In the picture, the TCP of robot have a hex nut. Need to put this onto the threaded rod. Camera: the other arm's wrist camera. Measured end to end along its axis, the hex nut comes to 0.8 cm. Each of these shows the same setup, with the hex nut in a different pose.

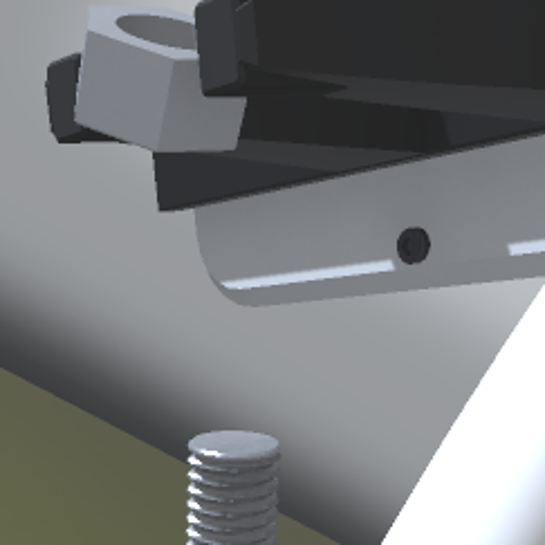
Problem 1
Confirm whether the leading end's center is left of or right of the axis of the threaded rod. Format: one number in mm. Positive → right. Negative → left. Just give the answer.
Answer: -9.0
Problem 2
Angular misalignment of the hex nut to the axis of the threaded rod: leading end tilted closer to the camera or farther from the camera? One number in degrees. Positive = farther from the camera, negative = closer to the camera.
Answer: 15
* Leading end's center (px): [153, 122]
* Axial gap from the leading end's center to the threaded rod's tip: 30.5 mm

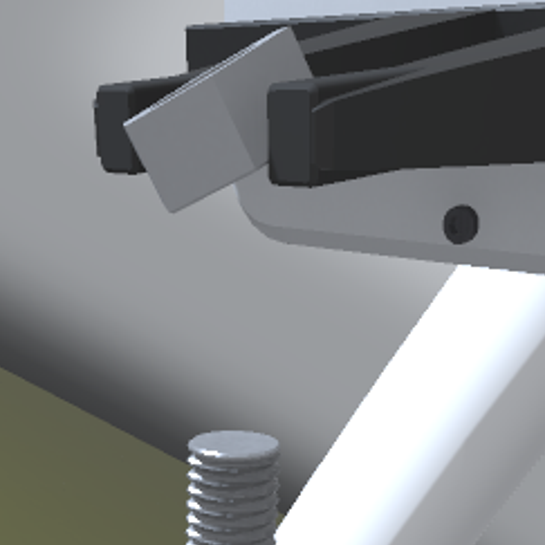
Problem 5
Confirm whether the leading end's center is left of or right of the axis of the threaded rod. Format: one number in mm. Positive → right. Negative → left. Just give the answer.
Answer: -0.1
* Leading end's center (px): [244, 166]
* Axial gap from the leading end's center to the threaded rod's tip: 27.1 mm

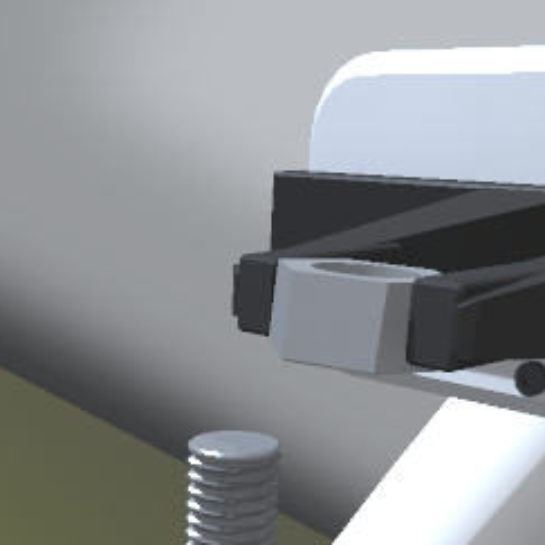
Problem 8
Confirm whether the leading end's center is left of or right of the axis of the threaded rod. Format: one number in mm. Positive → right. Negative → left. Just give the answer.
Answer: 11.5
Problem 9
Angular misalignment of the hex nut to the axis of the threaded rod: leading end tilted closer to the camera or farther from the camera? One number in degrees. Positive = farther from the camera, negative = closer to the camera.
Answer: -1
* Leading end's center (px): [353, 357]
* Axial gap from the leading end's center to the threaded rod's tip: 8.8 mm

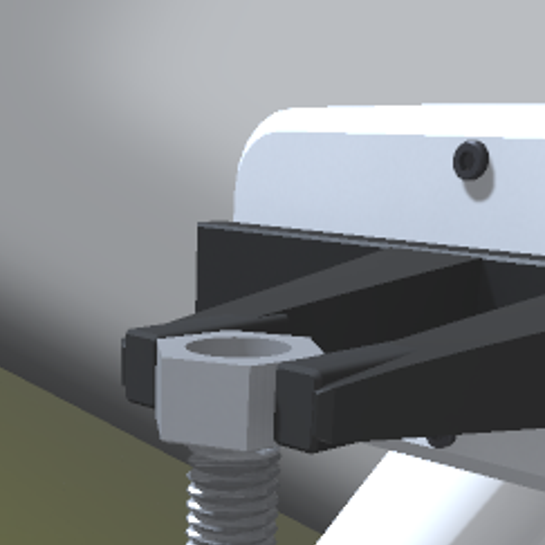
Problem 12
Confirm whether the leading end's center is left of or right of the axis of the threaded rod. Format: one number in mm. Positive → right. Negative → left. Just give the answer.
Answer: 0.0
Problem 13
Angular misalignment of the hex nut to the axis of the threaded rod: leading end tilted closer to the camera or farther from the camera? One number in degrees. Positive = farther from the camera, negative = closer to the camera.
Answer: 0
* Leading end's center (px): [235, 429]
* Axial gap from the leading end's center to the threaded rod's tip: 1.3 mm

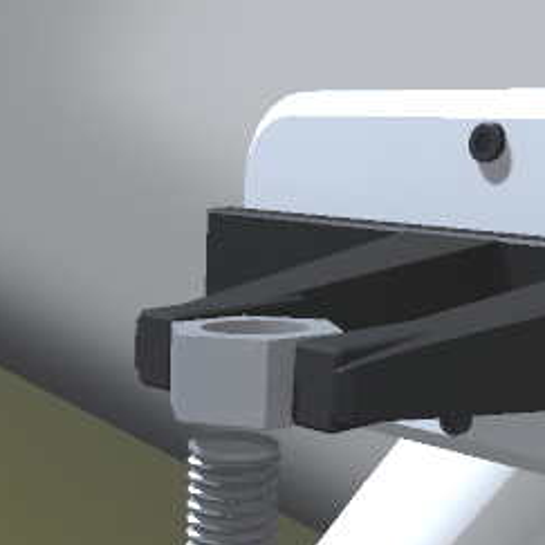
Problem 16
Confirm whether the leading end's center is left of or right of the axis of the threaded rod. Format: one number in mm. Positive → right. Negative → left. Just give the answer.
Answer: 1.7
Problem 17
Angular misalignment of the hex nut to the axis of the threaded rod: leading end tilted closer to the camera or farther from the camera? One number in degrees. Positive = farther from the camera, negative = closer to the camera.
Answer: -3
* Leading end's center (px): [252, 412]
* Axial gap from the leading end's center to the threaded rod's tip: 3.5 mm

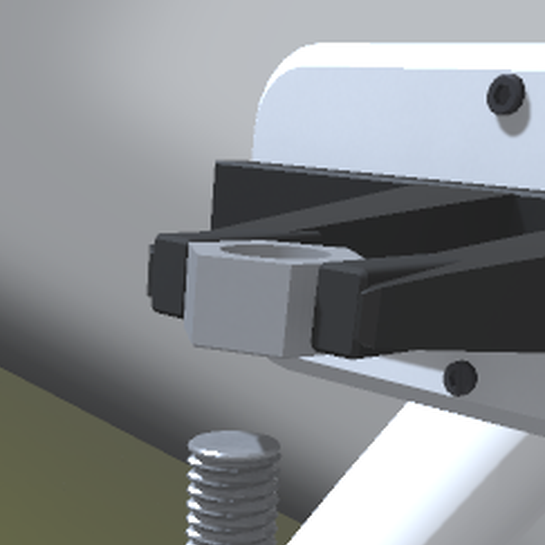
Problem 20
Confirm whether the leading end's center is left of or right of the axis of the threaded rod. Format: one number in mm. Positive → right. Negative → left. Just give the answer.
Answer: 2.9
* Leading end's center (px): [267, 340]
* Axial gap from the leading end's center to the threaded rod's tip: 10.7 mm

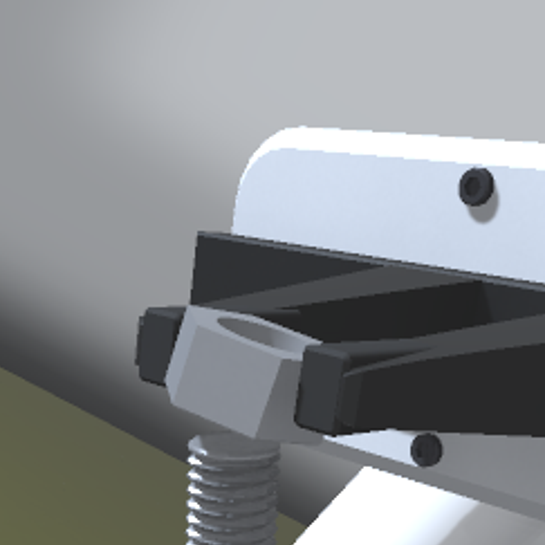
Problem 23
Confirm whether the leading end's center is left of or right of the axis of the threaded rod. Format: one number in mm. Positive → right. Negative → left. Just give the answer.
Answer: 0.5
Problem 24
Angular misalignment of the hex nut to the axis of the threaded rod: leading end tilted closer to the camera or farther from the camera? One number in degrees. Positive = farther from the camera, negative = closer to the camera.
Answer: 0
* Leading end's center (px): [240, 414]
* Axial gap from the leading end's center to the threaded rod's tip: 2.5 mm

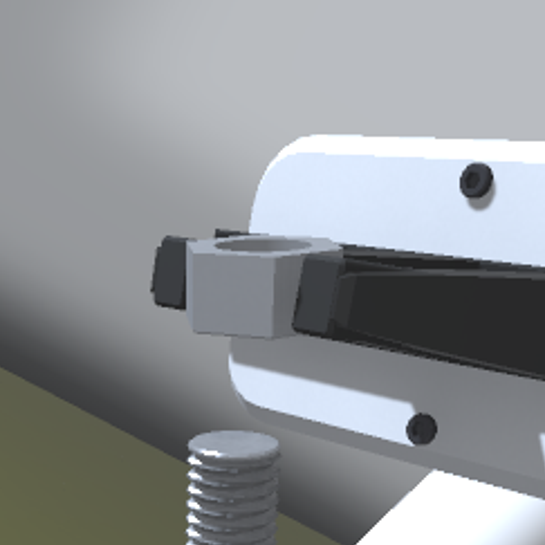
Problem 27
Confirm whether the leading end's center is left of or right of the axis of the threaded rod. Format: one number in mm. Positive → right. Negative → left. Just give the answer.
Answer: 2.2
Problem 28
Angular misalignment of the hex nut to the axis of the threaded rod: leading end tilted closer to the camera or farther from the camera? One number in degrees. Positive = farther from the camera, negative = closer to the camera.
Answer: 1
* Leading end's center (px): [260, 323]
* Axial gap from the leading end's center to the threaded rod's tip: 9.4 mm
